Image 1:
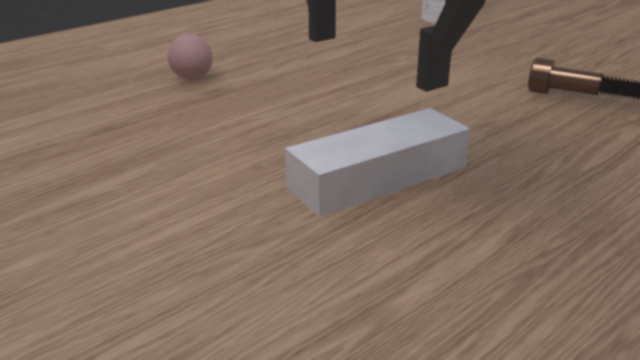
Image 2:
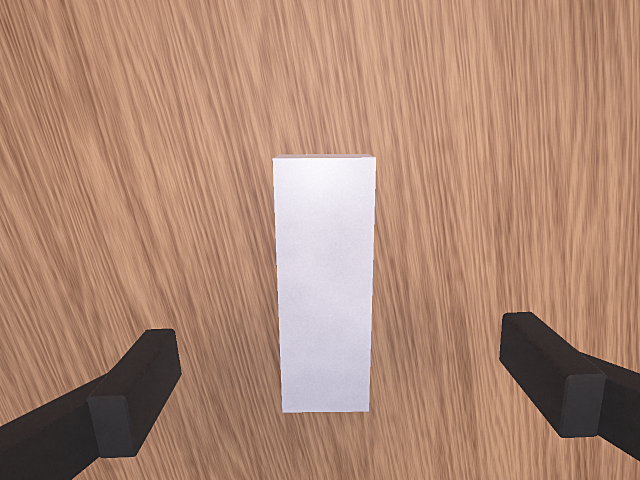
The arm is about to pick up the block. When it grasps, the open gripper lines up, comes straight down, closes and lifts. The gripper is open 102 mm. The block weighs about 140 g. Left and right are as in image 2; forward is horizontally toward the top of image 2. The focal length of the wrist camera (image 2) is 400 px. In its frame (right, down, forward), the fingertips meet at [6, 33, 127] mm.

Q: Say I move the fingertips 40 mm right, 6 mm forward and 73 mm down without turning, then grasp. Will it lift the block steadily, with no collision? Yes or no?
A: No

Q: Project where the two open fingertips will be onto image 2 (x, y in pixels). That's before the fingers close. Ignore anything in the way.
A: [309, 262] and [517, 252]

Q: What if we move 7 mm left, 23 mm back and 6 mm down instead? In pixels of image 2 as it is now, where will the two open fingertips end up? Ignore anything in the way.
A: [171, 400] and [465, 387]
